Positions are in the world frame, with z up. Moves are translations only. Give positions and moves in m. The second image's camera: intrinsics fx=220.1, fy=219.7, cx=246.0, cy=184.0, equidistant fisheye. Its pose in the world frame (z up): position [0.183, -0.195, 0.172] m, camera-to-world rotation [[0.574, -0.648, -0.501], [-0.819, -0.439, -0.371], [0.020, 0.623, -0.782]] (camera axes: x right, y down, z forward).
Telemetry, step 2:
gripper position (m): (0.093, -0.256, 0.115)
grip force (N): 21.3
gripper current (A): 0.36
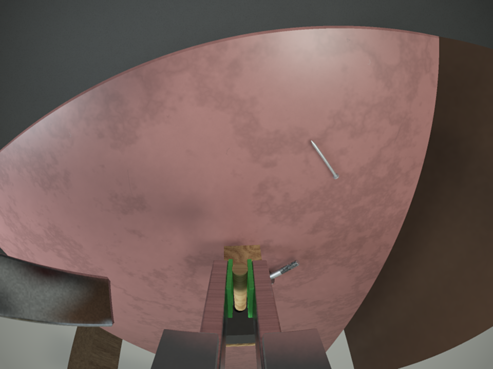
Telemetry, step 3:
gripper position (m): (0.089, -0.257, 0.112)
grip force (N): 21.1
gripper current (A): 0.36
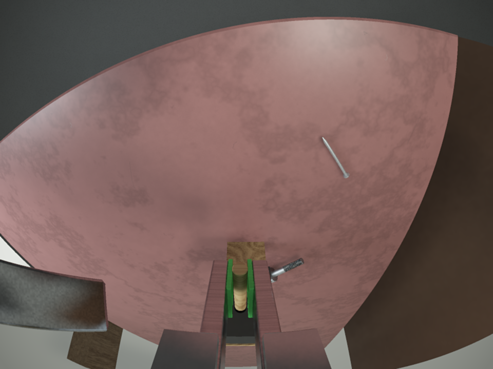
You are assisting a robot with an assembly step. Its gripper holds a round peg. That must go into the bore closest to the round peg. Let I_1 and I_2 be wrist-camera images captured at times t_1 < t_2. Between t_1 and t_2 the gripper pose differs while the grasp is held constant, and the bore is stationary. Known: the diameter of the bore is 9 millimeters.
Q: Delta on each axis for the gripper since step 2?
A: (-0.004, -0.001, -0.003)
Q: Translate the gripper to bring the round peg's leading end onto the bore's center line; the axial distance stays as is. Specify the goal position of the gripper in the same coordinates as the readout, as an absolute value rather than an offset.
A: (0.089, -0.257, 0.112)
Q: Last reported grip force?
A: 21.1 N
